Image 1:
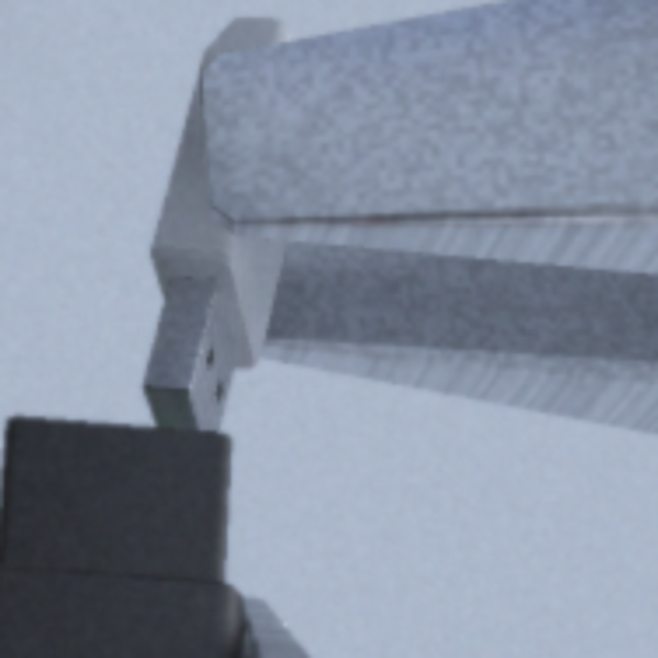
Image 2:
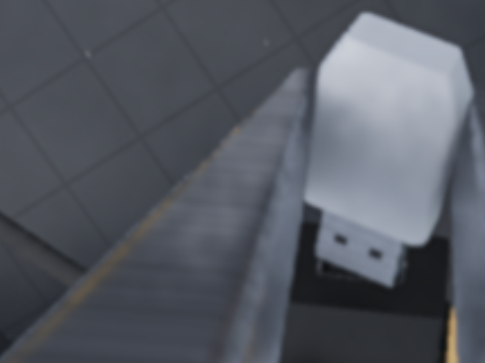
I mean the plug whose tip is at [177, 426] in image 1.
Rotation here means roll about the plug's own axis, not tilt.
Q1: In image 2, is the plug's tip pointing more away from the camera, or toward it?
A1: Away
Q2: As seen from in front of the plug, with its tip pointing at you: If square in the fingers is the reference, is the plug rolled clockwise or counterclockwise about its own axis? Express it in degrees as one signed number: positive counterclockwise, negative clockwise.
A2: 19
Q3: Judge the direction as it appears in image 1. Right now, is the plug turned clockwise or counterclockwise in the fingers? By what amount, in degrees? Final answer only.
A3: 19 degrees counterclockwise
